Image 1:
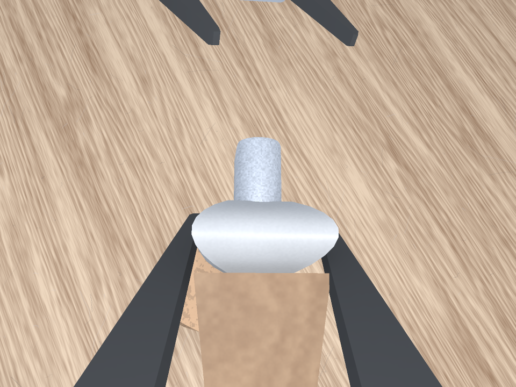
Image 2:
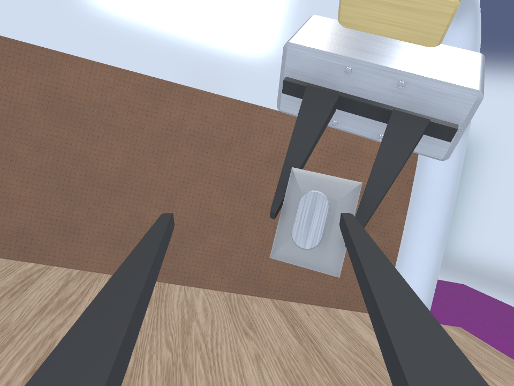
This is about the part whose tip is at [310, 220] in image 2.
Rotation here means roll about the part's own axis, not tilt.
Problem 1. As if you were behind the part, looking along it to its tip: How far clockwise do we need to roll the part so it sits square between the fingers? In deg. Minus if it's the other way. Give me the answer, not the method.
-6
